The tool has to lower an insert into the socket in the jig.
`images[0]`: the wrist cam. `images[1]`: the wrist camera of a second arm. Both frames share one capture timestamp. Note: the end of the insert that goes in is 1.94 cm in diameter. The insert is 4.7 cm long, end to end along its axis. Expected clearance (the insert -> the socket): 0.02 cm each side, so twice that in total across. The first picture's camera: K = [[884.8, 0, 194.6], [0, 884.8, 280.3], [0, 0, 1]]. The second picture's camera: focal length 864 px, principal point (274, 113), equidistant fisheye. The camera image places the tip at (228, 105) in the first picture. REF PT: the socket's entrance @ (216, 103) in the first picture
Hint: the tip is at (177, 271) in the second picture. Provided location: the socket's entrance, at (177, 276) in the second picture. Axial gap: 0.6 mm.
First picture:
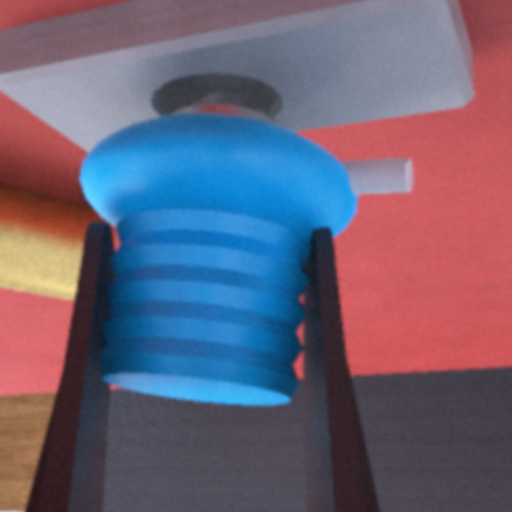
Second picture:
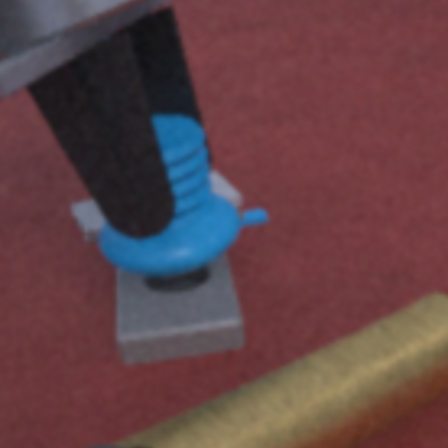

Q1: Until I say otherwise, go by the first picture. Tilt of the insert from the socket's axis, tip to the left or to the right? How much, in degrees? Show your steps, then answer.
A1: Tip at (228, 105)
30 mm back along its center line: (208, 282)
If it were straight, that would be at (225, 283)
The difference has a component of 17.1 px to the left
At about 6.42 px/mm, that's 17.1 / 6.42 = 2.7 mm
Its tail end leans asin(2.7 / 30) = 5° that way, so its tip points to the right
Answer: 5° right
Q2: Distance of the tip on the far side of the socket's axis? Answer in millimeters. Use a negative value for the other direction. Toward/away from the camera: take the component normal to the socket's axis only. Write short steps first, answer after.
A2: The first picture: tip at (228, 105), socket at (216, 103)
The second picture: tip at (177, 271), socket at (177, 276)
Let g be the gap along the axis, d the offset away from the first picture's camera, and s the offset to the right in the first picture
s ≈ 1.9 mm
In the first picture it looks 0.3 mm out along the axis: 0.91 g + 0.42 d = 0.3
In the second picture it looks 0.3 mm across the axis (right is positive): 0.92 d + 0.4 s = 0.3
Solving: g = 0.6 mm, d = -0.5 mm
Answer: -0.5
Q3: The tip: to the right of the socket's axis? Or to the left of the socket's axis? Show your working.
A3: Tip at (228, 105), socket at (216, 103)
Gap along the axis ≈ 0.6 mm
Pushed straight in, it lands at (228, 102)
Its miss has a component of 11.9 px to the right
Scale that way ≈ 6.09 px/mm
Offset = 11.9 / 6.09 = 2.0 mm
Answer: right
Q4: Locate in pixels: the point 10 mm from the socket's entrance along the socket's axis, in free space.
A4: (215, 160)
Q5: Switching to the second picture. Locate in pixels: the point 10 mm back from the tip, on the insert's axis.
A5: (172, 244)
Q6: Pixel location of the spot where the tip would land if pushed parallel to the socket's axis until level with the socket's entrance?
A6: (177, 273)
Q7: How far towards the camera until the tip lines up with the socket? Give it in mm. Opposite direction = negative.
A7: 2.0
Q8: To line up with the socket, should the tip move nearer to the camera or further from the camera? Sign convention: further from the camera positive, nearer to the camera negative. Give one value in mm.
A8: -2.0
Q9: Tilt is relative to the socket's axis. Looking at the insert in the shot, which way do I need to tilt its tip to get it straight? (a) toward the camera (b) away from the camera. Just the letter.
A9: a
